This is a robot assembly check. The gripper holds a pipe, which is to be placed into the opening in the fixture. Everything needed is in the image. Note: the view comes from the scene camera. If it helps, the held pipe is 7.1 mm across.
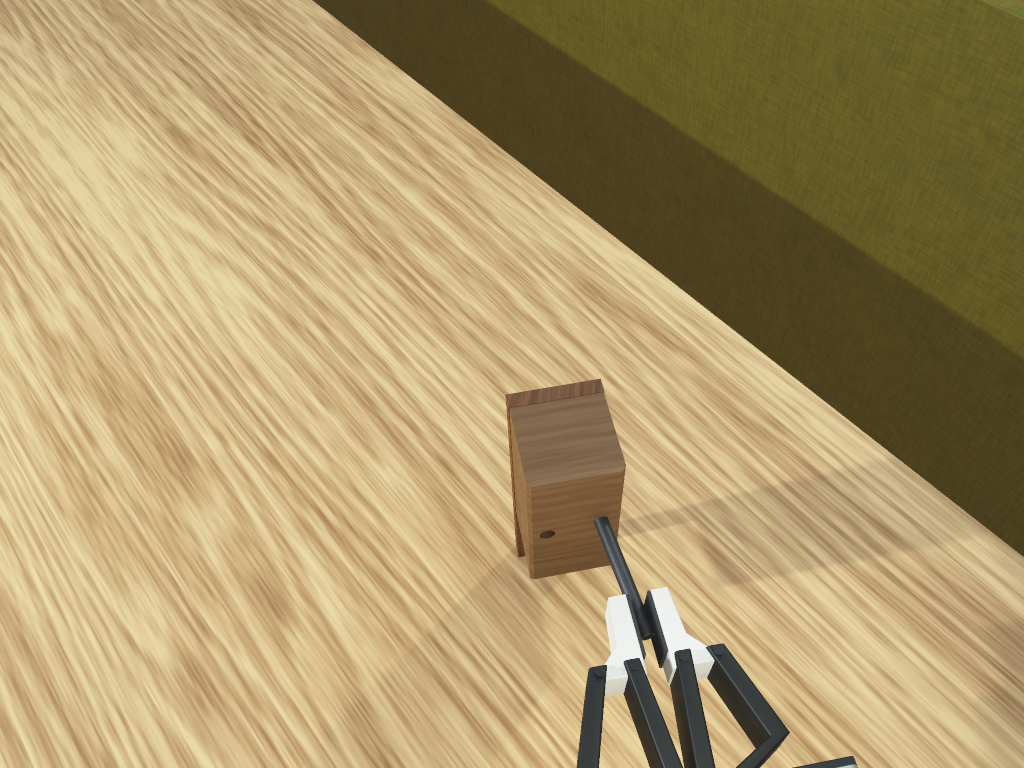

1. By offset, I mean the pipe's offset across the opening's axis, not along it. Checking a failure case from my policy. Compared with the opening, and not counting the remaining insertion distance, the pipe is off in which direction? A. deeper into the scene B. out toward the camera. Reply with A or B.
B
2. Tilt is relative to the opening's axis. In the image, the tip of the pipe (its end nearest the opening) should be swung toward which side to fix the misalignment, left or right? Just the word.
right
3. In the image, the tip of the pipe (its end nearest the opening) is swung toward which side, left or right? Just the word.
left
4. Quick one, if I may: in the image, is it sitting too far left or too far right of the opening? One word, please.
right
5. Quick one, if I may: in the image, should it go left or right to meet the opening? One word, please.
left
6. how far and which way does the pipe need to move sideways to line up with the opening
26.5 mm left
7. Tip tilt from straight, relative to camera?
3° toward the camera.
